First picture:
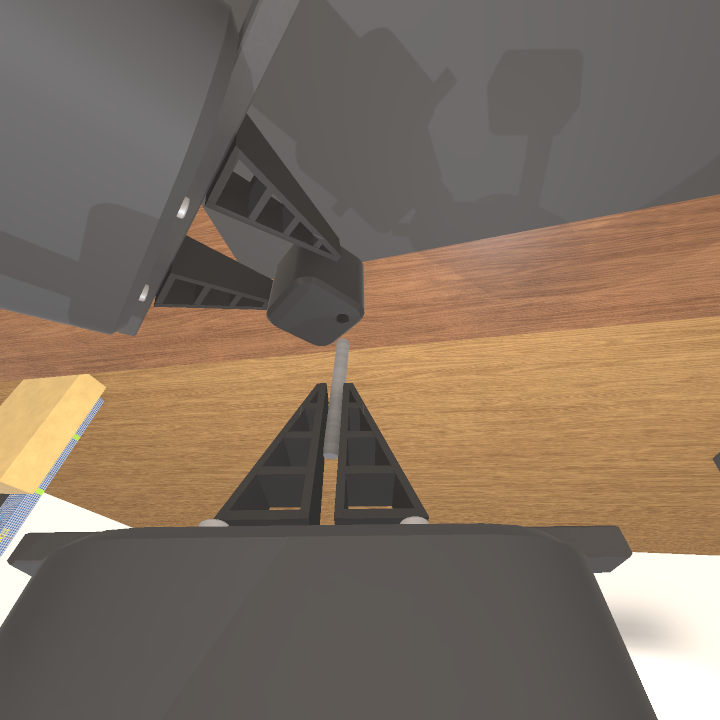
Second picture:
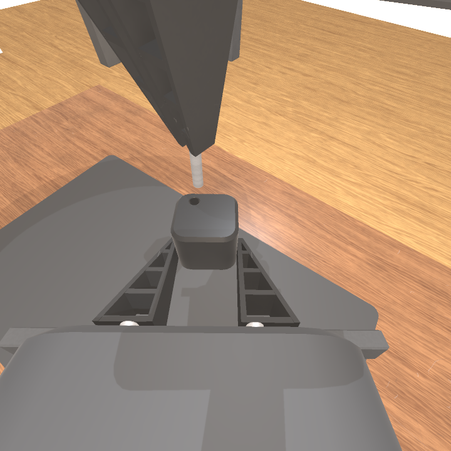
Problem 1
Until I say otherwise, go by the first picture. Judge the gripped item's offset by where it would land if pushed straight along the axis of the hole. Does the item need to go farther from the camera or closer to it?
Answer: Closer to the camera, by 3 mm.

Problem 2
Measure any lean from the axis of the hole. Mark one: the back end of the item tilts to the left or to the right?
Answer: left

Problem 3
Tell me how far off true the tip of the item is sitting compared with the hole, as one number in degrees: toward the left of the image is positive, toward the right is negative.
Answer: -3°
